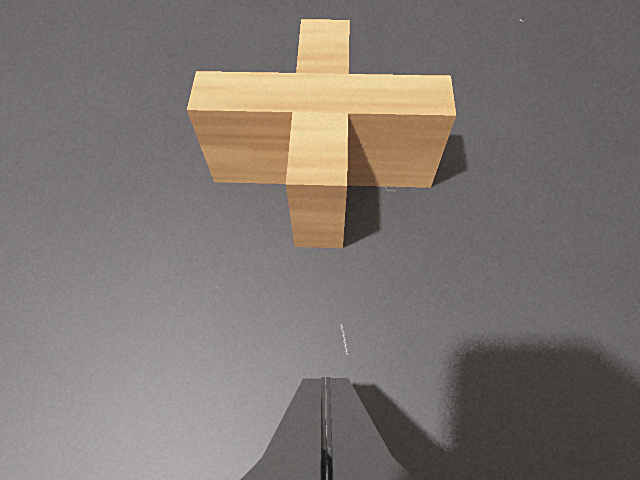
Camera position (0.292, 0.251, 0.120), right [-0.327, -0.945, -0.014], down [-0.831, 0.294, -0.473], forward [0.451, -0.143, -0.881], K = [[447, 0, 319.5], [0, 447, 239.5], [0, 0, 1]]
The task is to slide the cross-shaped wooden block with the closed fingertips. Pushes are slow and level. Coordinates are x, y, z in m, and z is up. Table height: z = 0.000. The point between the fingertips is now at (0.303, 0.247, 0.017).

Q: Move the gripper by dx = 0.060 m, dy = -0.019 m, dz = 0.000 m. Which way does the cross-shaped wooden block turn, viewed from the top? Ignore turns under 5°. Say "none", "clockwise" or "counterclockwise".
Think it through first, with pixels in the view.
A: The push goes from (326, 415) to (319, 176).
In the view, it goes mostly up.
The center of mass is at (321, 133).
The push's line passes through the center of mass.
Pushing up, through the center of mass, slides it with almost no turn.
Answer: none

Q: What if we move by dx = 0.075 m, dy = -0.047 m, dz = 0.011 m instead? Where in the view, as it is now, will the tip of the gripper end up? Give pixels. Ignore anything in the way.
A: (393, 88)
